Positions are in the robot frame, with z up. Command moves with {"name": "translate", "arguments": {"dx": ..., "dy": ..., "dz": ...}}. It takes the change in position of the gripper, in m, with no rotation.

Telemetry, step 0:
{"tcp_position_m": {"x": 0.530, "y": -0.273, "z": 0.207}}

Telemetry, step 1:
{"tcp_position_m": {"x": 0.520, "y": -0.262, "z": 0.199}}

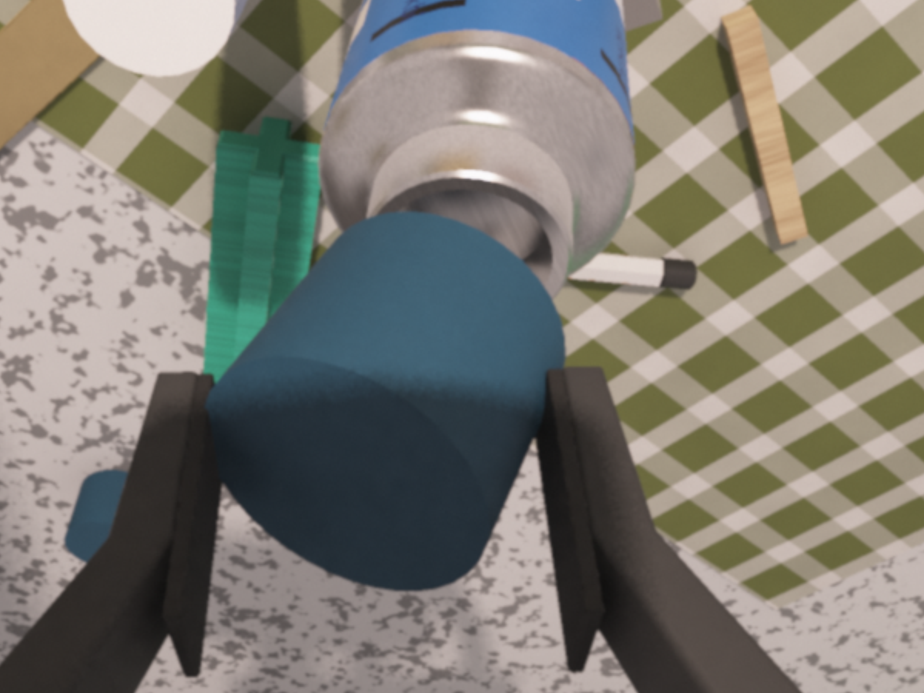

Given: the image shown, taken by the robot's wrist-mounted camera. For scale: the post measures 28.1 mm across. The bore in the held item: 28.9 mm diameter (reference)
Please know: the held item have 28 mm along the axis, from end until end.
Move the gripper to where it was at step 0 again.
{"name": "translate", "arguments": {"dx": 0.010, "dy": -0.011, "dz": 0.008}}
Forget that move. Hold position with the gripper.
{"name": "translate", "arguments": {"dx": 0.000, "dy": 0.000, "dz": 0.000}}
